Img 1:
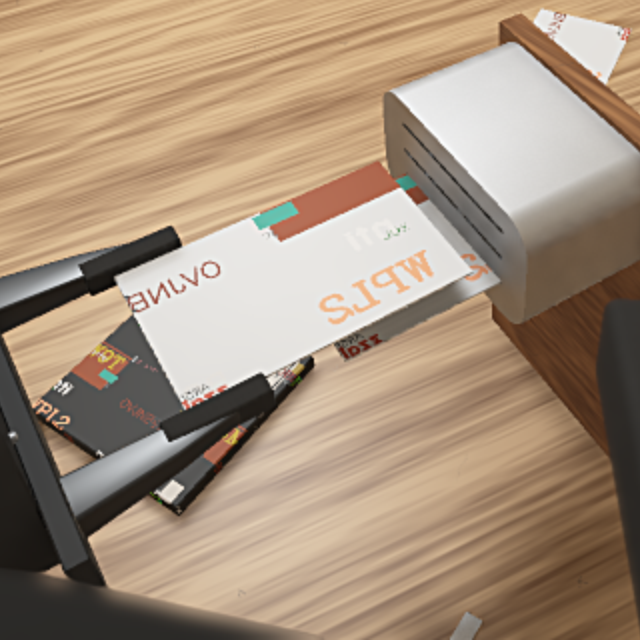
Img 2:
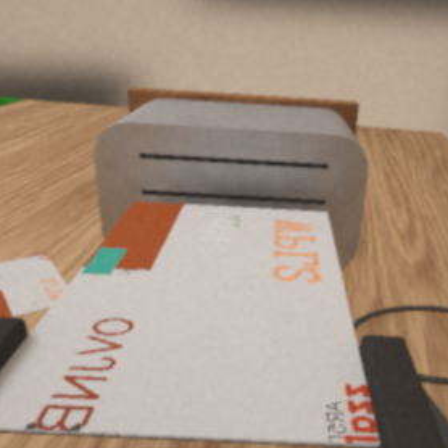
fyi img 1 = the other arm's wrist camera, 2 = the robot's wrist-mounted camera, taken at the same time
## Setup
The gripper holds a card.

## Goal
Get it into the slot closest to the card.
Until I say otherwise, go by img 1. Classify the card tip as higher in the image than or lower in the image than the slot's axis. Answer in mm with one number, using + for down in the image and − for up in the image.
0
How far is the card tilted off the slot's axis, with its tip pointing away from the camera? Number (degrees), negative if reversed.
0
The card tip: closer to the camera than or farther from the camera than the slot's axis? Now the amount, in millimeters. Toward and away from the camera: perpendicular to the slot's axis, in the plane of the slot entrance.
0 mm
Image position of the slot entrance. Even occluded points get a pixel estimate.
(450, 201)
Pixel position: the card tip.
(423, 214)
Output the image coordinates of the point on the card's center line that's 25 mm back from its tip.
(349, 248)
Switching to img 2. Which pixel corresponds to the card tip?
(231, 208)
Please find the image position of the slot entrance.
(233, 197)
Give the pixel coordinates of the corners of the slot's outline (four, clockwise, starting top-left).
(144, 189), (322, 199), (322, 204), (144, 194)
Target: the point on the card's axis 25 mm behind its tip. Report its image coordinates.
(221, 244)
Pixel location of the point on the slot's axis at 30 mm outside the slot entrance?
(223, 236)
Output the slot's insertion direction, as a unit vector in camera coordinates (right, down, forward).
[0.00, -0.44, 0.90]
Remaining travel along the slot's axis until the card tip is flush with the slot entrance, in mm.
10 mm
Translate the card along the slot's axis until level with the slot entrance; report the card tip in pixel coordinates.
(234, 197)
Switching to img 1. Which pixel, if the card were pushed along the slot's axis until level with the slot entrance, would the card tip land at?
(450, 201)
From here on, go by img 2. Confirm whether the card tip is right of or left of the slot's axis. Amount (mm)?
0 mm
